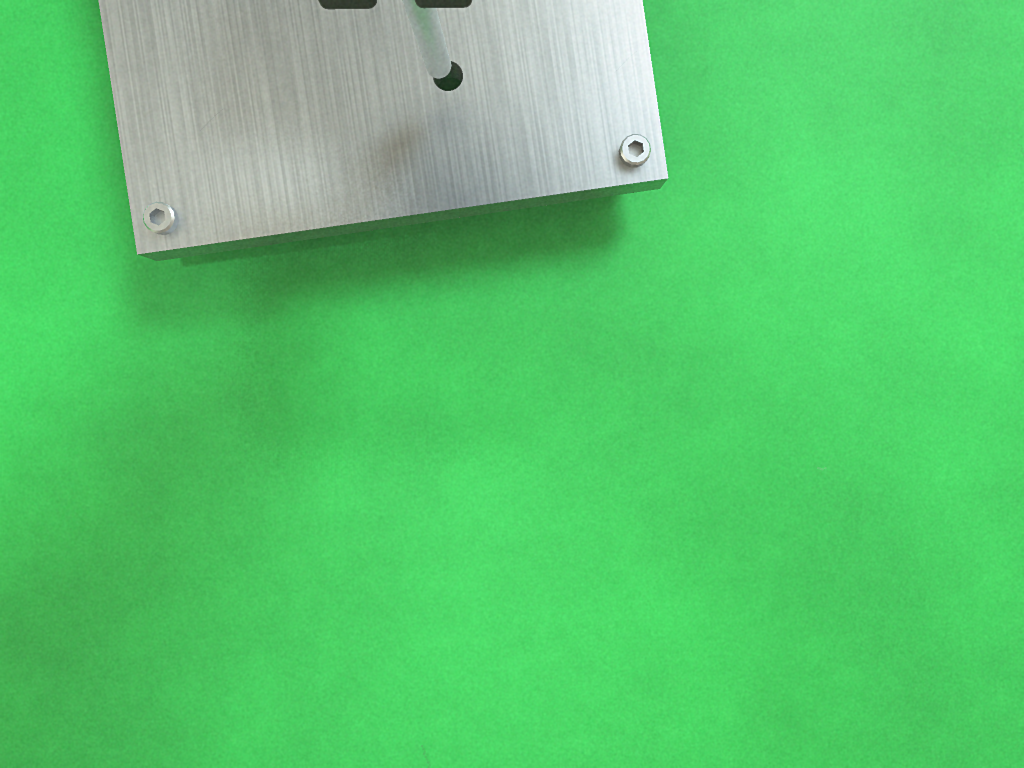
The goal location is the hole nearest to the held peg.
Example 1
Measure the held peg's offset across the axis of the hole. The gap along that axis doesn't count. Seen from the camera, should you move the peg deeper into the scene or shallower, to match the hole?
Deeper
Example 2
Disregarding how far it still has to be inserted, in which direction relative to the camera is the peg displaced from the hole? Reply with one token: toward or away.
toward
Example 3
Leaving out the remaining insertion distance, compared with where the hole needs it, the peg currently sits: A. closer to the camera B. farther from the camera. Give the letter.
A
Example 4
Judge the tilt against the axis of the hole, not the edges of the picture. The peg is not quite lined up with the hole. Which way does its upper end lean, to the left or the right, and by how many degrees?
To the left, 3°
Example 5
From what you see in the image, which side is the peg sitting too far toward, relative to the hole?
The left
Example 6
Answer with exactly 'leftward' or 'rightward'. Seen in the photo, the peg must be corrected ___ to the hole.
rightward
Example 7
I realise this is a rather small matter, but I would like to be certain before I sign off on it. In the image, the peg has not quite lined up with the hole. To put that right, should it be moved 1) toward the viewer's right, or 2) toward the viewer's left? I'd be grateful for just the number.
1
